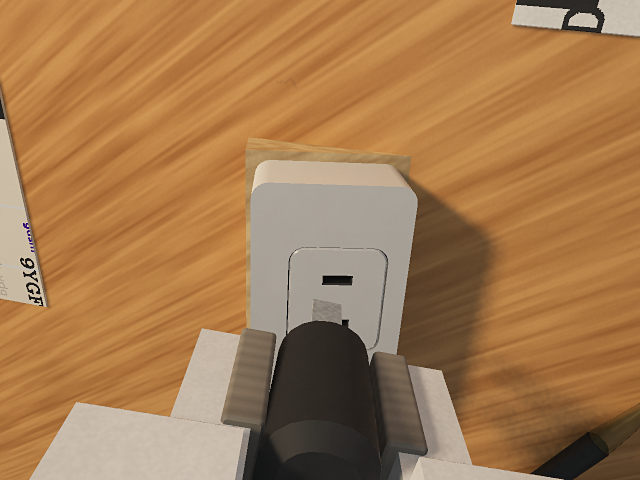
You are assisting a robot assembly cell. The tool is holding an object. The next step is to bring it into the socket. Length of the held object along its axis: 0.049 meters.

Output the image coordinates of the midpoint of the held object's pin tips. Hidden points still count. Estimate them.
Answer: [320, 328]
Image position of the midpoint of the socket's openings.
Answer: [335, 302]
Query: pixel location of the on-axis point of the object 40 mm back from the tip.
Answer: [314, 457]
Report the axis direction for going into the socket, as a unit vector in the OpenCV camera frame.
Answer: [-0.07, -0.40, 0.91]
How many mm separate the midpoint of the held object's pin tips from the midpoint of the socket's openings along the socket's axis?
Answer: 13 mm
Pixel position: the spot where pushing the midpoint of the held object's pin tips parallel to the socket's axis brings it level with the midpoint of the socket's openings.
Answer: [317, 298]
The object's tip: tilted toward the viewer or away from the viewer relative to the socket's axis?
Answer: Away
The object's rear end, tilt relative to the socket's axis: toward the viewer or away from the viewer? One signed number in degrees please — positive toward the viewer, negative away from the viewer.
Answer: 6
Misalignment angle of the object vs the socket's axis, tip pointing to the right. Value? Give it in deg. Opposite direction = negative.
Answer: 5
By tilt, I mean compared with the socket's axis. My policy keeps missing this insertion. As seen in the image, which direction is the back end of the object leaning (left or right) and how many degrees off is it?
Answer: Left, 5 degrees
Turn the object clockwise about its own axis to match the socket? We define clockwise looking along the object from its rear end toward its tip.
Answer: No
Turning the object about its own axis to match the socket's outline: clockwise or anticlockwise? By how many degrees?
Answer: Anticlockwise, 9°
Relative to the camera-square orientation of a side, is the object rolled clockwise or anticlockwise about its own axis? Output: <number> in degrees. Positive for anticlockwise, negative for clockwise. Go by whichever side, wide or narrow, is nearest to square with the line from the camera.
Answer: -10
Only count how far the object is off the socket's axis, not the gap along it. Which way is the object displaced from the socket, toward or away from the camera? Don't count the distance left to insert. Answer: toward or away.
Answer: toward
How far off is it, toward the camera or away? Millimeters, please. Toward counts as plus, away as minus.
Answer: +2 mm
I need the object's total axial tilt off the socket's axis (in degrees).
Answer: 7°
